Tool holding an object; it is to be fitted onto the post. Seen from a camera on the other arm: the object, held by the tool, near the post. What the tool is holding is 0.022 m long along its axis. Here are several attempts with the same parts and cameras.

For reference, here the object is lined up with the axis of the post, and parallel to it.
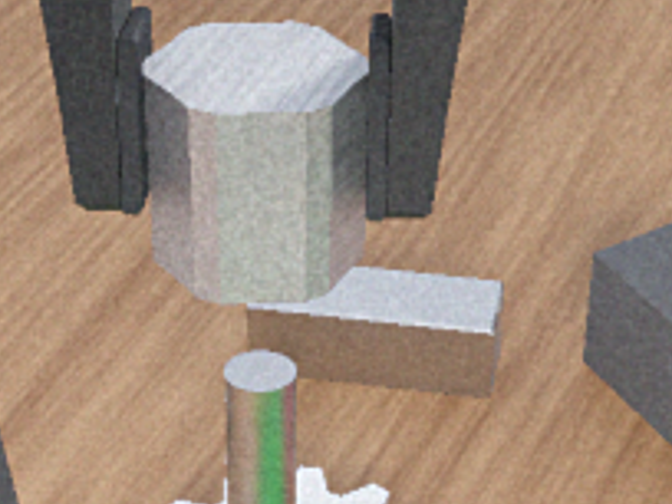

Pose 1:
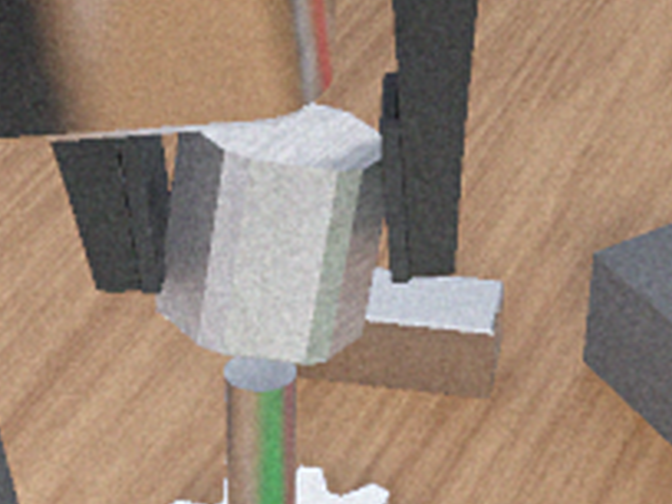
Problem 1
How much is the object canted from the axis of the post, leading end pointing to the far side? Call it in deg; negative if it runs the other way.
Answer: -8.6
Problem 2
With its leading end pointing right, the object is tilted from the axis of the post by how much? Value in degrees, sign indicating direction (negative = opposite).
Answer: -9.1
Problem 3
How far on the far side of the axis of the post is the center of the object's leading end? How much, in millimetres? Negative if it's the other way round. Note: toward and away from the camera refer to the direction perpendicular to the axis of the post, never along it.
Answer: -1.6
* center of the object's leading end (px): (259, 319)
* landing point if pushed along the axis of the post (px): (259, 378)
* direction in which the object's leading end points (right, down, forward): [-0.17, 0.85, 0.49]

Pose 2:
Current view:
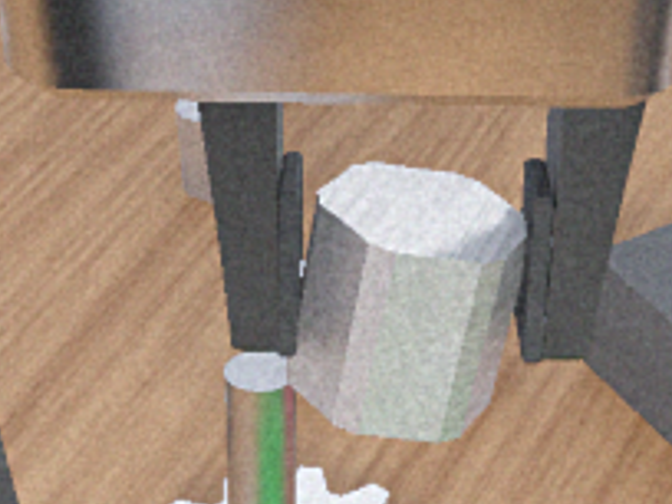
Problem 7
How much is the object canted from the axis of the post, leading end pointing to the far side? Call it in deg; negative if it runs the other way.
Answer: -4.0
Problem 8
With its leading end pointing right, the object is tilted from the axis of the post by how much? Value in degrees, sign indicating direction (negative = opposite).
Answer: -9.1
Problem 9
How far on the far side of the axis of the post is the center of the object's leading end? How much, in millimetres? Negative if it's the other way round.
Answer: -6.2
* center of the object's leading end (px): (387, 388)
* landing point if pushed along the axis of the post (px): (386, 403)
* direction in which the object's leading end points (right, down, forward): [-0.18, 0.81, 0.56]

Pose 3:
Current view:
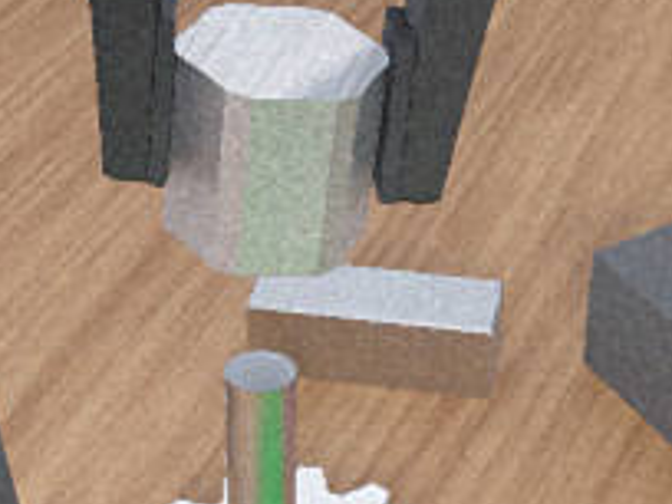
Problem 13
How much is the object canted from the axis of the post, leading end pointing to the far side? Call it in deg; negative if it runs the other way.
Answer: 2.2
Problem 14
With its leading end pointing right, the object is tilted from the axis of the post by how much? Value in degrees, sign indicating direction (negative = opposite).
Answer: -5.6
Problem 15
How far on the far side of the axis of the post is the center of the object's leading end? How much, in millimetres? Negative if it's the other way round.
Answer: 10.5
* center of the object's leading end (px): (264, 226)
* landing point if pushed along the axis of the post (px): (265, 321)
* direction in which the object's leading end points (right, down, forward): [-0.12, 0.75, 0.65]

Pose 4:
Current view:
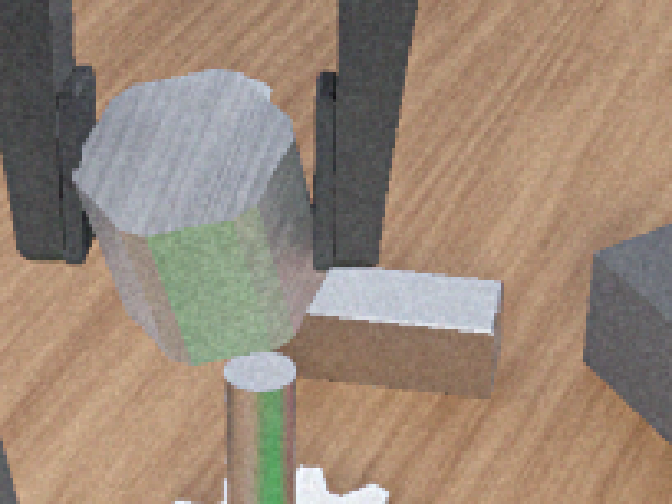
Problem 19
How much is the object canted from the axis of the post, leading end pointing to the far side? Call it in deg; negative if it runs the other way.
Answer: 18.9
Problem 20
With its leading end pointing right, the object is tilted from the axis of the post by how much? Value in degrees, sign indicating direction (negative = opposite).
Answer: 10.8
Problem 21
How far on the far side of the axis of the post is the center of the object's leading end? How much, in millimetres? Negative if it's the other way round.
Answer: 2.5
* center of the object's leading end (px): (226, 285)
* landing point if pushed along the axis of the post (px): (228, 359)
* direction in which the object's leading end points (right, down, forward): [0.15, 0.52, 0.84]

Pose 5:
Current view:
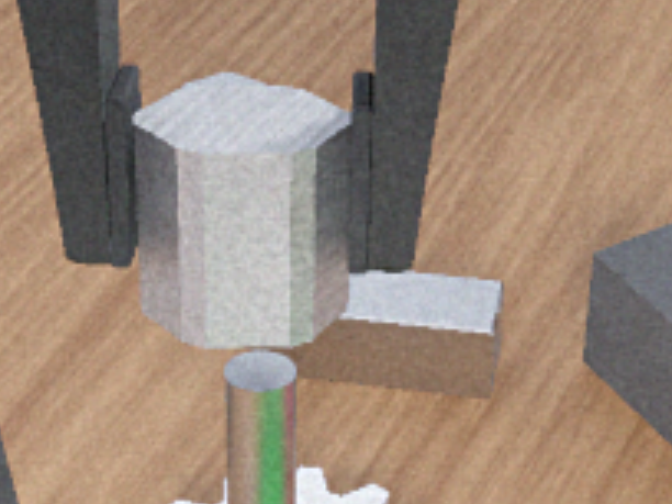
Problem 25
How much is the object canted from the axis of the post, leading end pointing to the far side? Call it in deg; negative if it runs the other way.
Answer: -7.4
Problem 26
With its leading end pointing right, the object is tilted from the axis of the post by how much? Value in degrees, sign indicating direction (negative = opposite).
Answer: -0.5
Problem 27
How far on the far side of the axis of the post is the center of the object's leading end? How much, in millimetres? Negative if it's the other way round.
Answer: 0.0
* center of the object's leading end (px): (244, 307)
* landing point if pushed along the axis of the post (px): (245, 371)
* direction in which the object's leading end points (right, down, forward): [-0.02, 0.85, 0.53]

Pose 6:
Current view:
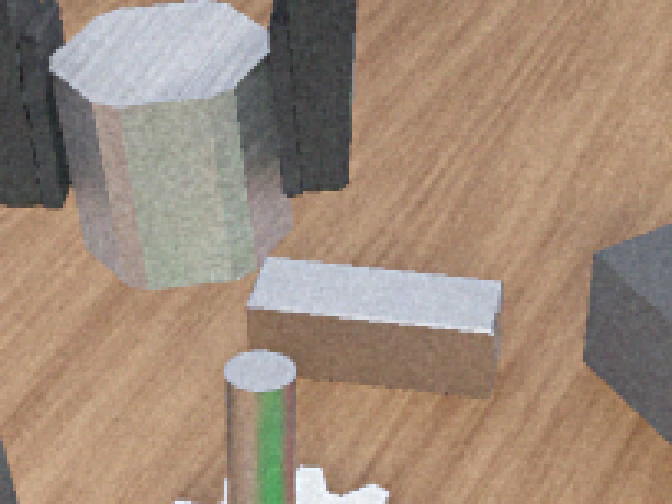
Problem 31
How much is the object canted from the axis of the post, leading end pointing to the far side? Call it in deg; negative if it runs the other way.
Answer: 2.8
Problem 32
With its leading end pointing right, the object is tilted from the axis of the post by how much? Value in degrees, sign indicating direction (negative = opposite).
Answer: 5.4
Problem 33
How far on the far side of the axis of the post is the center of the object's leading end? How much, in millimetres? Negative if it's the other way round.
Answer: 3.4
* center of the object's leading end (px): (189, 233)
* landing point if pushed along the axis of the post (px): (194, 355)
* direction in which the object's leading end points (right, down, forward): [0.07, 0.74, 0.67]

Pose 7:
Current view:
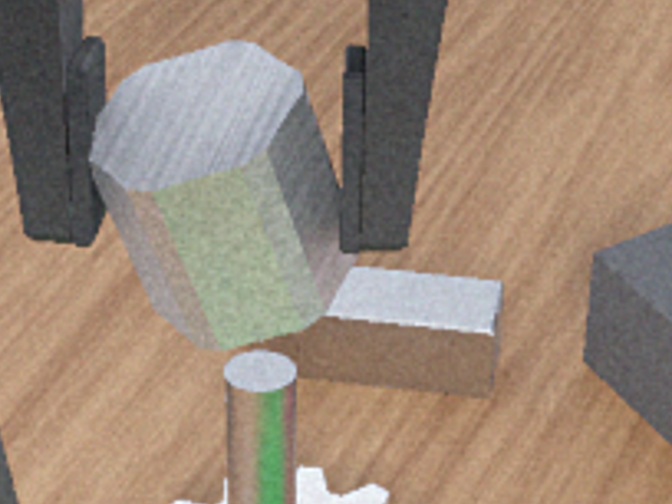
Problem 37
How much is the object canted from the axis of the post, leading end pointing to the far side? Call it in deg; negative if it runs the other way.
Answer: 9.4
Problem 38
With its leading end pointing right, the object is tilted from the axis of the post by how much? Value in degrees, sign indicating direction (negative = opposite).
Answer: 16.6
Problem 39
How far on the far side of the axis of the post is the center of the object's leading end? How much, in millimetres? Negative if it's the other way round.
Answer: -4.7
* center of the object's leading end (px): (256, 276)
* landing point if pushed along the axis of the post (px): (258, 394)
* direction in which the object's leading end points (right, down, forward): [0.26, 0.63, 0.73]
